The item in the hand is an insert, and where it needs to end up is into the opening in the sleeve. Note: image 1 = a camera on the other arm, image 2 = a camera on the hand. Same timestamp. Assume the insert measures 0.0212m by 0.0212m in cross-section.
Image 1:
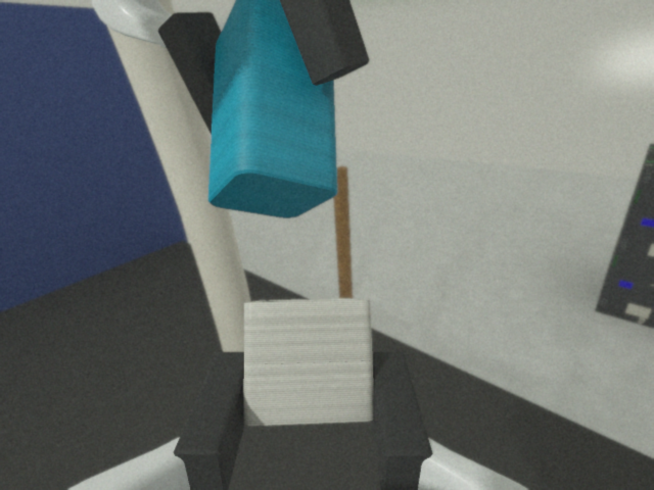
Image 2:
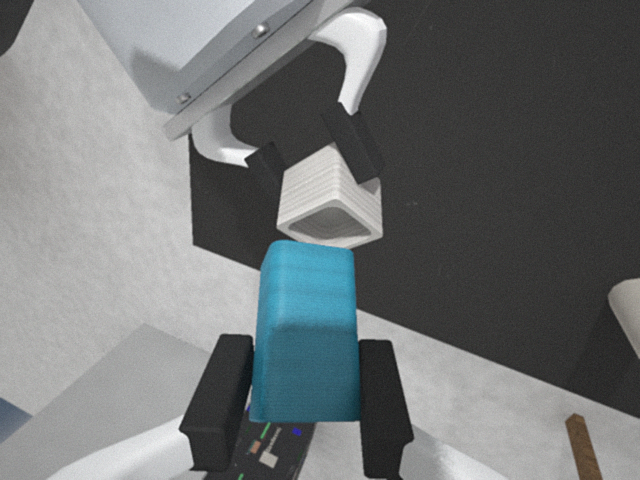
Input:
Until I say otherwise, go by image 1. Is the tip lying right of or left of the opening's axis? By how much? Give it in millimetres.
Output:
7.9 mm left
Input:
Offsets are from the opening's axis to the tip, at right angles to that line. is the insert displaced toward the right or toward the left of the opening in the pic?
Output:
toward the left
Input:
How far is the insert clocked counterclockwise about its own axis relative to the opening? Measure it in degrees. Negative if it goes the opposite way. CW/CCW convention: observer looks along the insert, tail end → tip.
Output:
32
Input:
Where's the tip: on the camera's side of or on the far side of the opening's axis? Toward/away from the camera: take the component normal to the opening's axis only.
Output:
camera's side
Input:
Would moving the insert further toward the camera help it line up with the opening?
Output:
No
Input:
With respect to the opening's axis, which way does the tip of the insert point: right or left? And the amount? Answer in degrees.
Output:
0°
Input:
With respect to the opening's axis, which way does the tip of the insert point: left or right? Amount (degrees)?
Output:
0°
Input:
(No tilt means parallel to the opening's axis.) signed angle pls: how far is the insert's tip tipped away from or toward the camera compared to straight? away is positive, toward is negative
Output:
-5°
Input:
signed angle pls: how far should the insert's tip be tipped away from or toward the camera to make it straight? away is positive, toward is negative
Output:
+5°
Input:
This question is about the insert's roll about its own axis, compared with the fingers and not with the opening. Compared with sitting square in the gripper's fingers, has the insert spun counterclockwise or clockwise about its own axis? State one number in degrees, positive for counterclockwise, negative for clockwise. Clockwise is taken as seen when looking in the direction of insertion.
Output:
-18
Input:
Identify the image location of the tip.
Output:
(271, 199)
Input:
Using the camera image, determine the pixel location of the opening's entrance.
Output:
(308, 300)
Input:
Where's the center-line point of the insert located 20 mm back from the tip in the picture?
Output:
(272, 111)
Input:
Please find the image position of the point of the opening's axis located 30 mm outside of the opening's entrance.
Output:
(306, 181)
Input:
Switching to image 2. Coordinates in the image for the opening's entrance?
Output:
(329, 231)
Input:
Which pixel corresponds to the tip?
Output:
(305, 260)
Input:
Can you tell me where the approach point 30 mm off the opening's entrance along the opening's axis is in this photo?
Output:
(326, 317)
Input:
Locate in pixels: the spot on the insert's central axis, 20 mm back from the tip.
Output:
(303, 337)
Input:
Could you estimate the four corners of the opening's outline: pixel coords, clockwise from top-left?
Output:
(282, 227), (335, 203), (376, 235), (325, 253)
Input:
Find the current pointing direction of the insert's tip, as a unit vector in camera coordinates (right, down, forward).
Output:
[0.00, -0.90, 0.44]
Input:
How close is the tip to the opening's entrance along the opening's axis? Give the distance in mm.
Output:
20.6 mm
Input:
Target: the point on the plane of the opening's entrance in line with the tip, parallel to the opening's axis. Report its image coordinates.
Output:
(310, 198)
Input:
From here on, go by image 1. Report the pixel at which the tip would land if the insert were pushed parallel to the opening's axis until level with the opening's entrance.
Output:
(271, 303)
